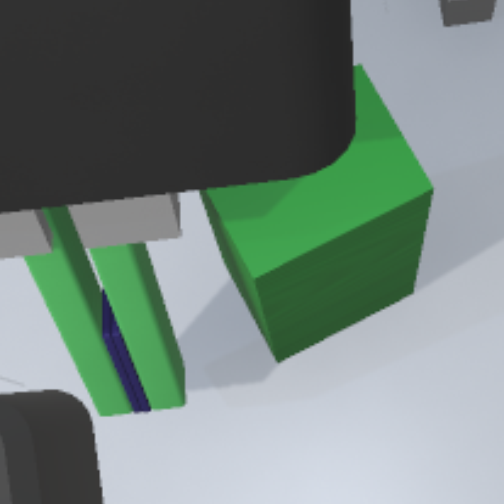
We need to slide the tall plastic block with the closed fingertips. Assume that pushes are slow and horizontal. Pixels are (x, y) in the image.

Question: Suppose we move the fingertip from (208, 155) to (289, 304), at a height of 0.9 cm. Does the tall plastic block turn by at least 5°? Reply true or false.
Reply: true
